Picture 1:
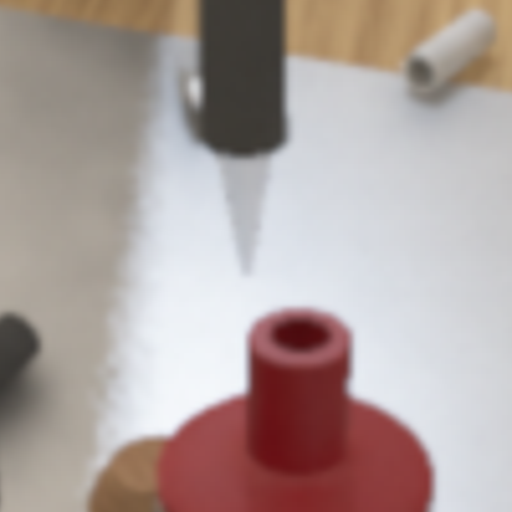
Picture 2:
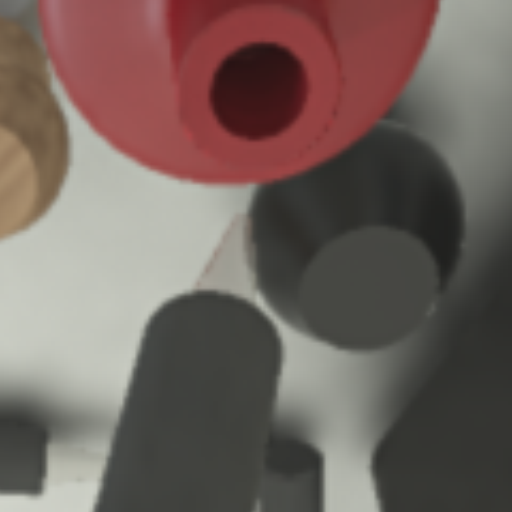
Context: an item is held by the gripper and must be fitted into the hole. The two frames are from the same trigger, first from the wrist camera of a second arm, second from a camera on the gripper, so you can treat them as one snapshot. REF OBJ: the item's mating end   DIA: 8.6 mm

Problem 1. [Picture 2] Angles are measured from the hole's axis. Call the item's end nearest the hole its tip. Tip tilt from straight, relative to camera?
3° toward the camera.

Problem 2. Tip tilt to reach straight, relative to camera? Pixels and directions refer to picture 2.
3° away from the camera.

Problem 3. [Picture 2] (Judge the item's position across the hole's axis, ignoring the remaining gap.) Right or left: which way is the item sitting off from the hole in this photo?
left

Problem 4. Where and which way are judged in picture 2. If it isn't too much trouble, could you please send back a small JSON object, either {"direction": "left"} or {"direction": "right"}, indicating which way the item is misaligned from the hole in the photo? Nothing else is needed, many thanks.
{"direction": "left"}

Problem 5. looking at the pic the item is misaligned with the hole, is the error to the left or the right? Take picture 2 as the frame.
to the left

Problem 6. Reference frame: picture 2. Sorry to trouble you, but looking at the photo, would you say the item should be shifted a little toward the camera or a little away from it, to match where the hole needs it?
toward

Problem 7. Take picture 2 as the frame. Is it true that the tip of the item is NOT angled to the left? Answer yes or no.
yes
